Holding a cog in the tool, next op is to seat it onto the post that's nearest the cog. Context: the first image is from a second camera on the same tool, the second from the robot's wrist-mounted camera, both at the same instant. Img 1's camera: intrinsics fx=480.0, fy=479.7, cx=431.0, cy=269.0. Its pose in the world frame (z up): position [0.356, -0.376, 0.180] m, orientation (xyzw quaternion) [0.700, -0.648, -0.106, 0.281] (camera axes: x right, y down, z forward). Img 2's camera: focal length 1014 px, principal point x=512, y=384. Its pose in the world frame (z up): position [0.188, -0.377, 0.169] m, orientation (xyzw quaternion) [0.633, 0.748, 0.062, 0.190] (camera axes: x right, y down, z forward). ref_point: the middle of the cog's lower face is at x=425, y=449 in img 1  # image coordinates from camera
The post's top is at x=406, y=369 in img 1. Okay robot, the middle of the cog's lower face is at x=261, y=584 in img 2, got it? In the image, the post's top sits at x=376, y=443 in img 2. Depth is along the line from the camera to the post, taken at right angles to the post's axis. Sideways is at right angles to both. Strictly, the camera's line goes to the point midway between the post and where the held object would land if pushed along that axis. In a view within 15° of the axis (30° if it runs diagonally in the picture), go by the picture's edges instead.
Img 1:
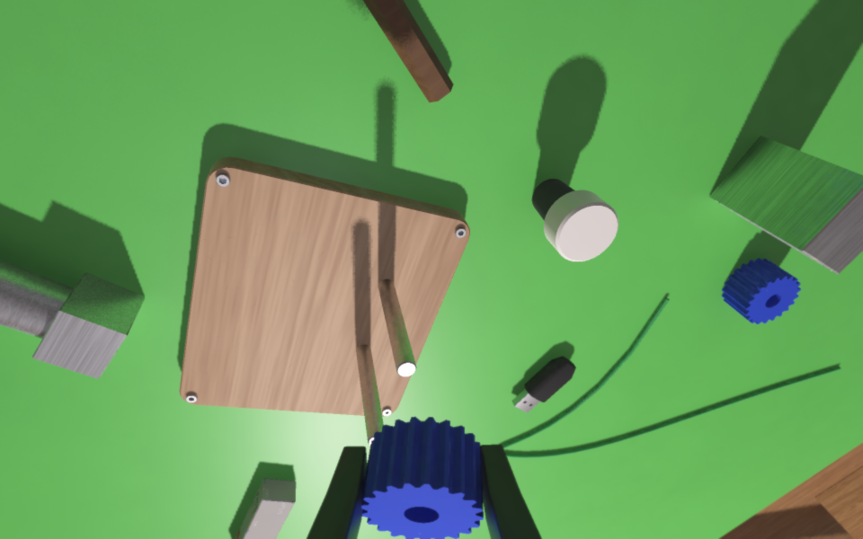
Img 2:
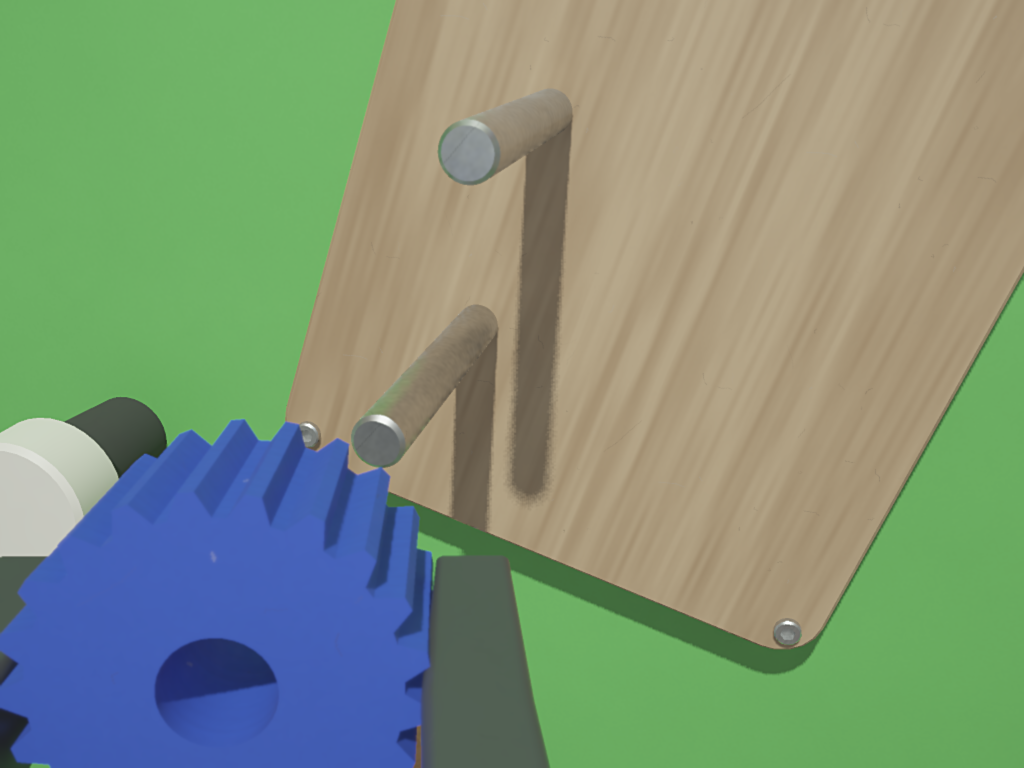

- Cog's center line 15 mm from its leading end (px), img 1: x=422, y=501
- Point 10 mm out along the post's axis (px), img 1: x=412, y=391
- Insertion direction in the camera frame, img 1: [-0.21, -0.53, 0.82]
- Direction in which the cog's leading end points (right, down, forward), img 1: [0.05, -0.62, 0.78]
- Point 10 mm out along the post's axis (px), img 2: x=347, y=478
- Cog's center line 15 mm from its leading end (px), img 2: x=226, y=669
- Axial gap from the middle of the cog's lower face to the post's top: 33 mm
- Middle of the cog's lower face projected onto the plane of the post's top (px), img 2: x=378, y=446
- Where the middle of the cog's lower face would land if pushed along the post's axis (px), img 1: x=406, y=369
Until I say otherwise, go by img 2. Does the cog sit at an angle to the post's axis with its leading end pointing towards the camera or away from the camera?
Away
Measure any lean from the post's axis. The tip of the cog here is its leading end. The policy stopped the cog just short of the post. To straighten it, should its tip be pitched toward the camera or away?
Its tip should be pitched toward the camera.
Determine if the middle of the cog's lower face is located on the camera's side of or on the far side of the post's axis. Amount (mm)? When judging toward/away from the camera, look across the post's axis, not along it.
0 mm
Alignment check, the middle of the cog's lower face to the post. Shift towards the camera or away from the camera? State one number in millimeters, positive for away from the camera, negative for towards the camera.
0
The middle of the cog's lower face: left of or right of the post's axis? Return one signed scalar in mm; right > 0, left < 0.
0
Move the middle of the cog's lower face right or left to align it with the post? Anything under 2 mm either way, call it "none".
none
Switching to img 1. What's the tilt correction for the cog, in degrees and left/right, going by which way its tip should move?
16.0° left
